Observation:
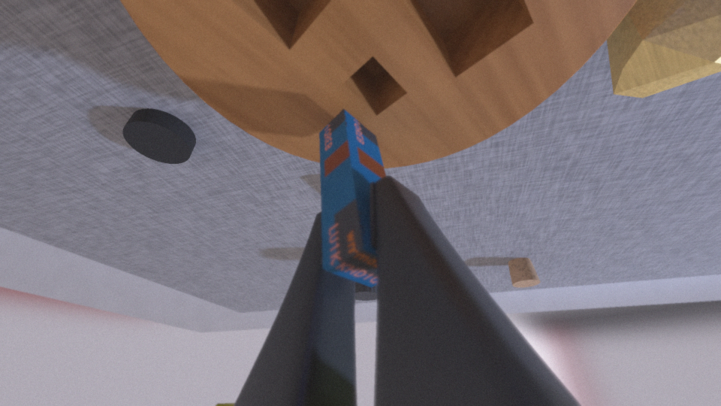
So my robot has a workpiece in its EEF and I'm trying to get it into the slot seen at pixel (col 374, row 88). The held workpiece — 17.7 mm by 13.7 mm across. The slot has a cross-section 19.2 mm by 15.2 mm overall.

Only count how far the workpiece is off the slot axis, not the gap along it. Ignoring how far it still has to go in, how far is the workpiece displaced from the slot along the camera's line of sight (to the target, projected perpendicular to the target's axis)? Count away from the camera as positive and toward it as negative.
+15 mm
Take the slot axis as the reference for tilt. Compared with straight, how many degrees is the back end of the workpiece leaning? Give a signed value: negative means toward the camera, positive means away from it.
-8°
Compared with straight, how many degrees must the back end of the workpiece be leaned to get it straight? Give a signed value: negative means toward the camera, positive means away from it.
+8°
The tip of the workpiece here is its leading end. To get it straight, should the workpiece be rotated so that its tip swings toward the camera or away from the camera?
Toward the camera
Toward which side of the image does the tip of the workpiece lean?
Left
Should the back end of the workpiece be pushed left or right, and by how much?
Left, 7°
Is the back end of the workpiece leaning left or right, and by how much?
Right, 7°
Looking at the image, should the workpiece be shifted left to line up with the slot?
No
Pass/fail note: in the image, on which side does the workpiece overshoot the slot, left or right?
Left
